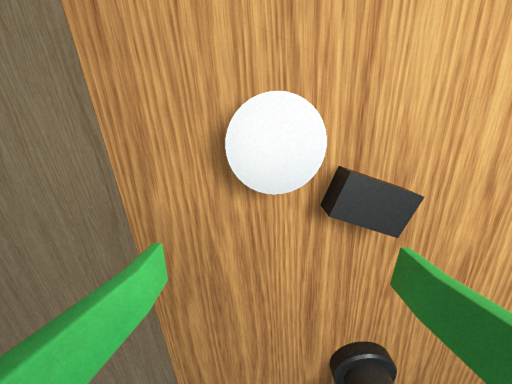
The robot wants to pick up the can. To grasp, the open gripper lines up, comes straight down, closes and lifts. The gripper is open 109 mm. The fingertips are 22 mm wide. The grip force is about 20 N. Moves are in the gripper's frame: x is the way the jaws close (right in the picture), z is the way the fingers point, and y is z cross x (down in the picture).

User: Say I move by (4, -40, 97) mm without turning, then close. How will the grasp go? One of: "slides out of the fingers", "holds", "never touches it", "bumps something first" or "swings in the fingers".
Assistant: holds
